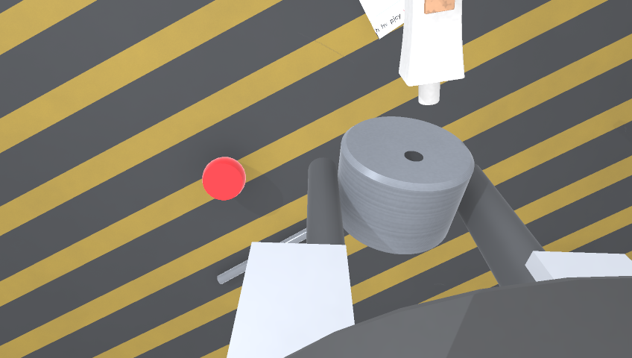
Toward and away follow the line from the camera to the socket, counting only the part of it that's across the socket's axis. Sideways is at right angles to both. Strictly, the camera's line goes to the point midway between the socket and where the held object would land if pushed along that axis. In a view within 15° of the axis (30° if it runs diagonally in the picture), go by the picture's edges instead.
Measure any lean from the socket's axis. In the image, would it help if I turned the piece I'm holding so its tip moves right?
No
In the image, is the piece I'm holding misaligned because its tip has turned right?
Yes
